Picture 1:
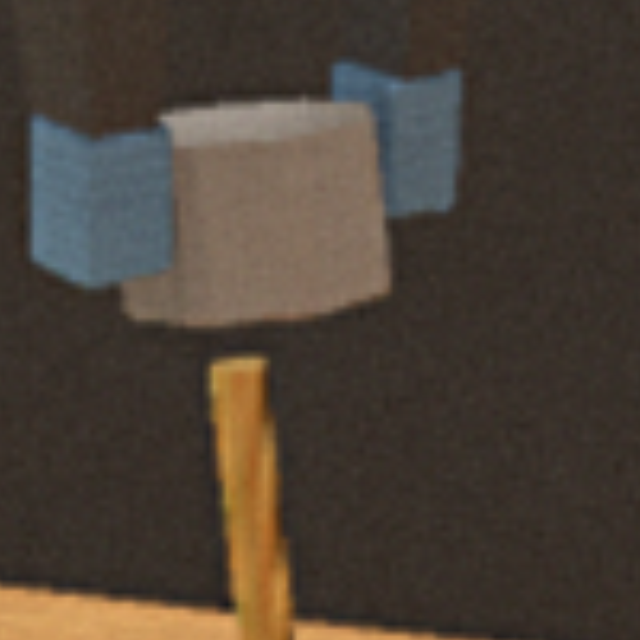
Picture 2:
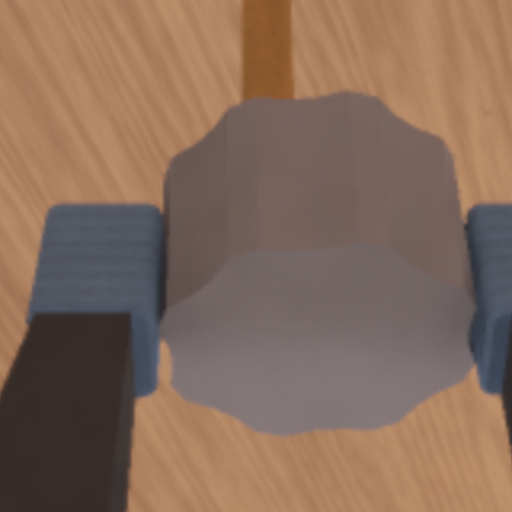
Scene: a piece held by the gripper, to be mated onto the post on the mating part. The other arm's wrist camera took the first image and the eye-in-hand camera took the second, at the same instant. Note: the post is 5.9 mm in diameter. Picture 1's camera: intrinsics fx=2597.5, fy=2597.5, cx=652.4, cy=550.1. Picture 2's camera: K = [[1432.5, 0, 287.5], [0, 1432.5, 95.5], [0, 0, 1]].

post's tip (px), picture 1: (237, 365)
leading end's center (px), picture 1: (260, 294)
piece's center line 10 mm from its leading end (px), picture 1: (248, 198)
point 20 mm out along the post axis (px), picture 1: (218, 181)
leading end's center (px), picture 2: (310, 193)
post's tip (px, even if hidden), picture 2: (269, 191)
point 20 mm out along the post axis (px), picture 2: (271, 346)
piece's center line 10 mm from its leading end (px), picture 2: (315, 276)
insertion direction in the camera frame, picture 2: [-0.02, -0.68, 0.73]
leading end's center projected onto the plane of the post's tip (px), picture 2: (307, 122)
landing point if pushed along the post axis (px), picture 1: (269, 385)
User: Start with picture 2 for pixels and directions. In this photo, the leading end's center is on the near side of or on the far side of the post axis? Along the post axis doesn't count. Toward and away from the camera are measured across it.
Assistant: near side
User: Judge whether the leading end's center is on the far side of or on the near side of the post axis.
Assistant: near side
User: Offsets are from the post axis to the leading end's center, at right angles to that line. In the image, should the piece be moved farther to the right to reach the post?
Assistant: No
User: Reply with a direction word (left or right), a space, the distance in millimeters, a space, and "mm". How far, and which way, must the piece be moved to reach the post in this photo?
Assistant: left 4 mm
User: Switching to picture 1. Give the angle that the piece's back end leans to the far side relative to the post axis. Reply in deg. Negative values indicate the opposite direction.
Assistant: 0.2
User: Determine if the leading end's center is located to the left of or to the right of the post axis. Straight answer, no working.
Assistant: right
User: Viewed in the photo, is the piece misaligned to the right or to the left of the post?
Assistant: Right
